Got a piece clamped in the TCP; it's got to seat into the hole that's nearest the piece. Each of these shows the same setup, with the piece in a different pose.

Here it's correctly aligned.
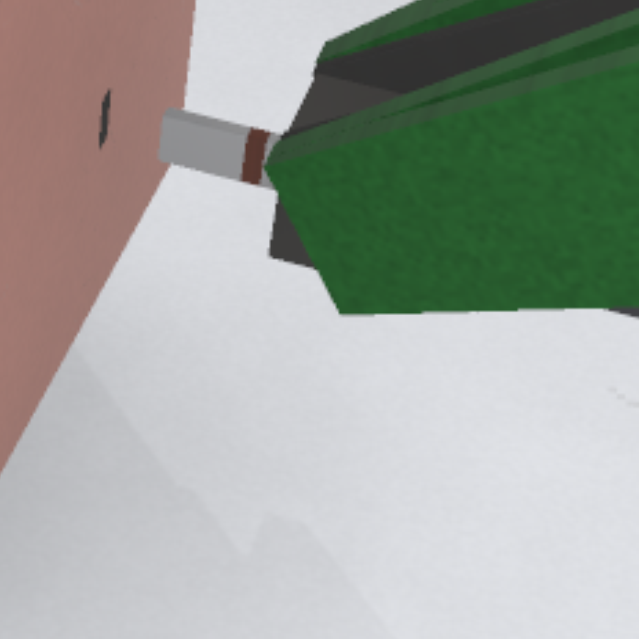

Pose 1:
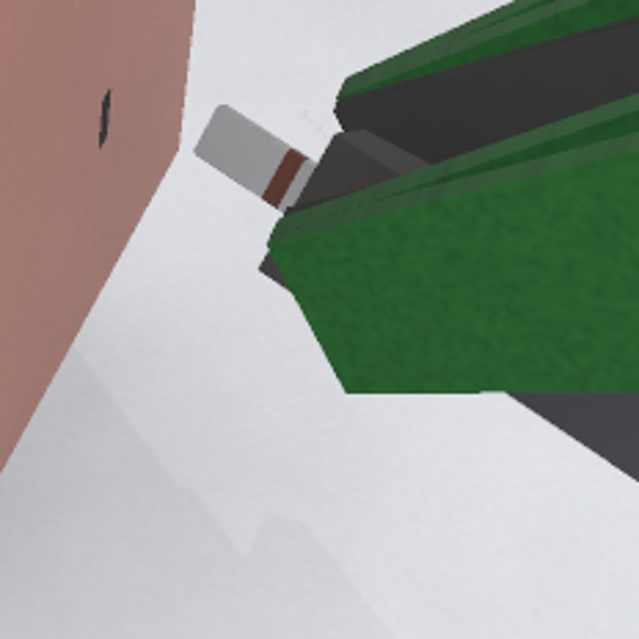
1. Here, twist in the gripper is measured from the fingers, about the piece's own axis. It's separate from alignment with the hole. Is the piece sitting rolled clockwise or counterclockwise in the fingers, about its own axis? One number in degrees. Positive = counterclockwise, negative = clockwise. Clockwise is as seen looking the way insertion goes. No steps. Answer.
-25
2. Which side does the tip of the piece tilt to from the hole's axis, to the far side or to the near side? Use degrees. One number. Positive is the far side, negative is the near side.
11
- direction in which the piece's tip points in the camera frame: [-0.74, -0.57, 0.36]

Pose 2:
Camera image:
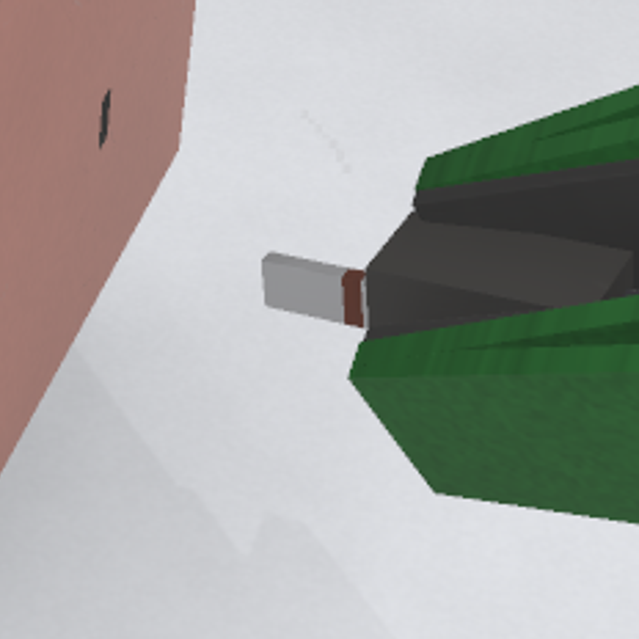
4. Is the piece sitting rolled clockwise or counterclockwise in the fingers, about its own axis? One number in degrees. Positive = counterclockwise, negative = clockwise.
-17
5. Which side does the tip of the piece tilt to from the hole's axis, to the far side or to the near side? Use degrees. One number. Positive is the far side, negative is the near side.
17
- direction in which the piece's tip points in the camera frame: [-0.81, -0.23, 0.53]

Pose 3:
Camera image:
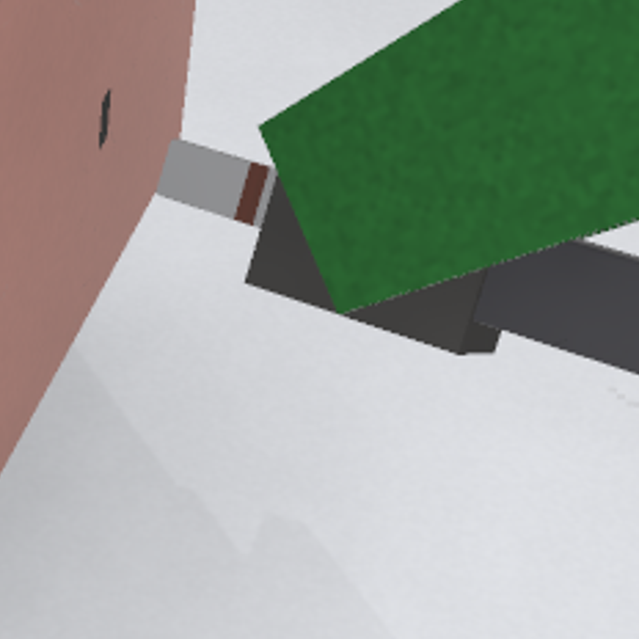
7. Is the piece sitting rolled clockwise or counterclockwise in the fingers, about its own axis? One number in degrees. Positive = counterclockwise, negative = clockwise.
0
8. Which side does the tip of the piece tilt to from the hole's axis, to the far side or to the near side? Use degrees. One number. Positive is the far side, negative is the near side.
15
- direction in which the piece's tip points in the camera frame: [-0.81, -0.33, 0.48]

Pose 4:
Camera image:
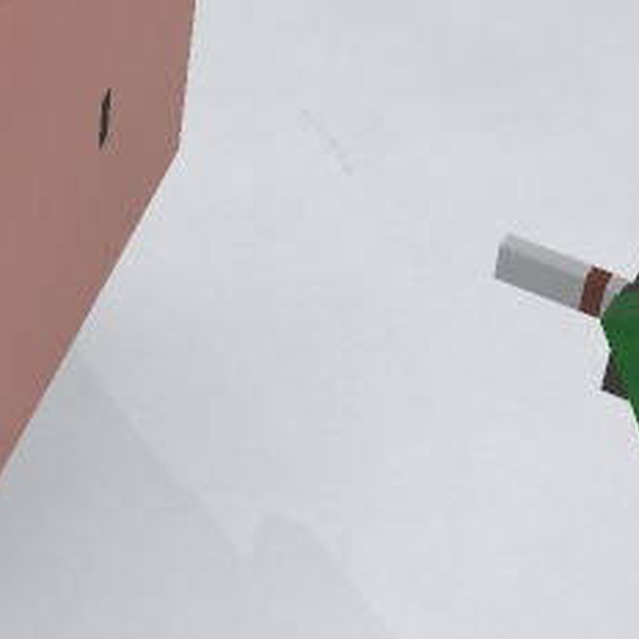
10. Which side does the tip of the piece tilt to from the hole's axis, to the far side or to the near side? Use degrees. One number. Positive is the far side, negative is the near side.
7
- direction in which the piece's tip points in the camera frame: [-0.85, -0.39, 0.36]

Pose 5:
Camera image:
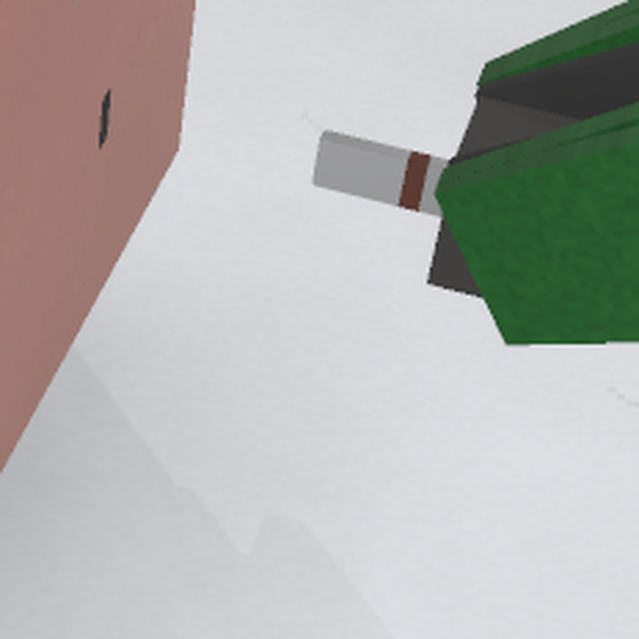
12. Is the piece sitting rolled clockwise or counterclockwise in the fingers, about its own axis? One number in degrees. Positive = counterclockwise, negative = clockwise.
-1
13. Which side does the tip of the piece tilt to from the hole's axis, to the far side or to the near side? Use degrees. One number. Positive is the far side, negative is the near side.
0
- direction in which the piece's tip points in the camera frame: [-0.93, -0.27, 0.26]

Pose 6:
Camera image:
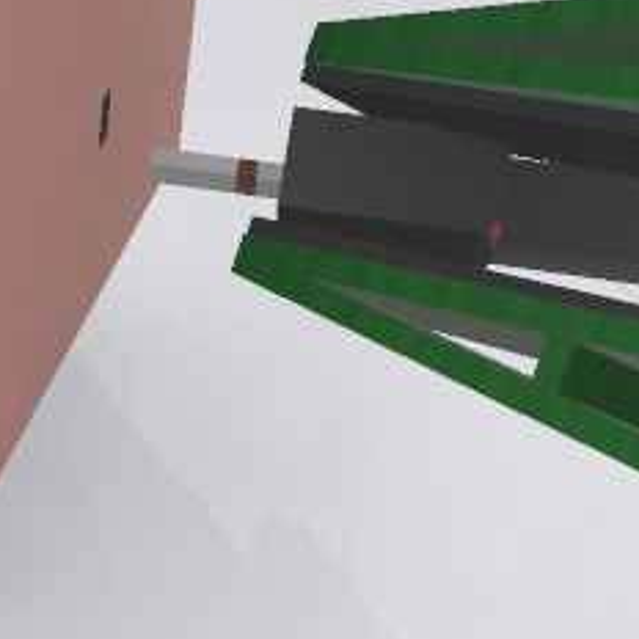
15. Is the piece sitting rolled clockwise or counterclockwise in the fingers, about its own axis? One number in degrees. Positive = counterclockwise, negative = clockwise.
-13
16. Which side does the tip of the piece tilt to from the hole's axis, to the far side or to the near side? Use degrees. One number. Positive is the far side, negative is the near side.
-7
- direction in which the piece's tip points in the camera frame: [-0.97, -0.15, 0.17]

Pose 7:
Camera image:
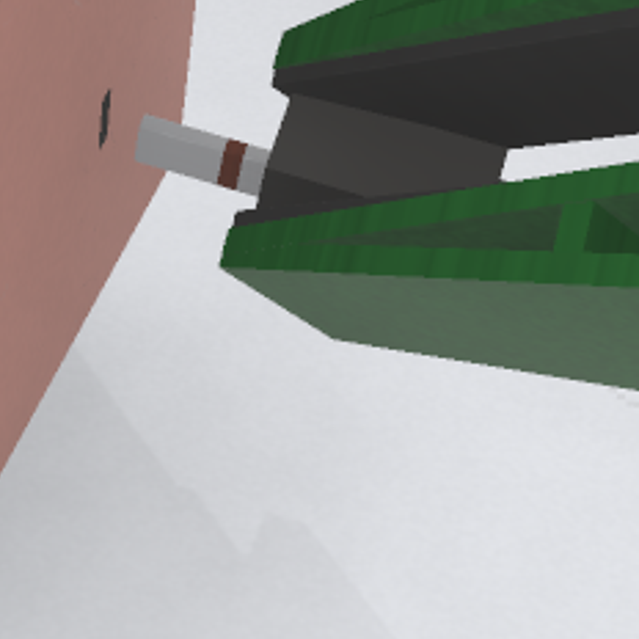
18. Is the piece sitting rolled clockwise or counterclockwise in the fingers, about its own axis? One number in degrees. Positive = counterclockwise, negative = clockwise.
-16
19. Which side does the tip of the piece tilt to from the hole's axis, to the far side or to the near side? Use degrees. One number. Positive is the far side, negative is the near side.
-6
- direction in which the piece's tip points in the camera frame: [-0.94, -0.30, 0.16]
